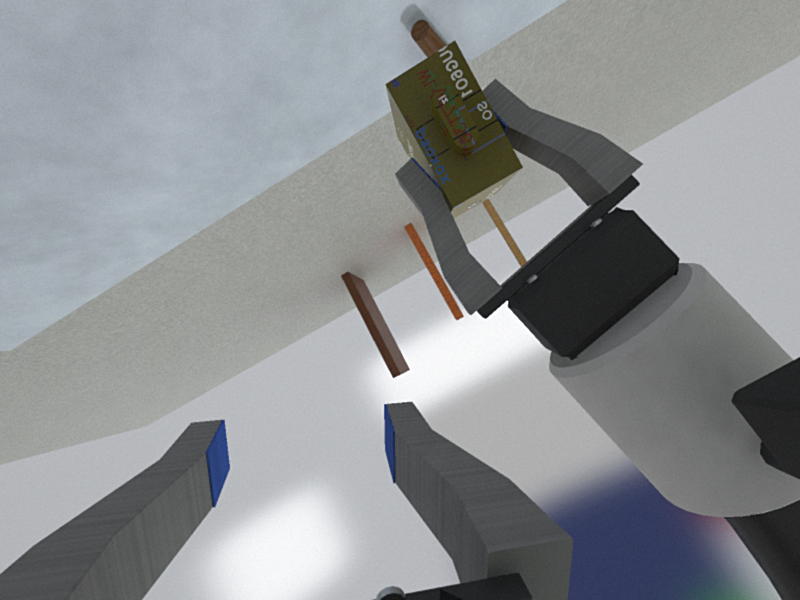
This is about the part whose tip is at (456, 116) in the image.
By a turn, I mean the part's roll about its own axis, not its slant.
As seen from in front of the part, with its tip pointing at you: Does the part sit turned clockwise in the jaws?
Yes

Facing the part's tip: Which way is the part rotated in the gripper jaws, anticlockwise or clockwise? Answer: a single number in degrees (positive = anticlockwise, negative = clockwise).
-13

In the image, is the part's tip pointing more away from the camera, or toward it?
Toward

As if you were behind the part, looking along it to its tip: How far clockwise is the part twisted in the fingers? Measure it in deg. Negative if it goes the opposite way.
-13

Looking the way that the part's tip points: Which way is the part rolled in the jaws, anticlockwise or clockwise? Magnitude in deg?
Anticlockwise, 13 degrees
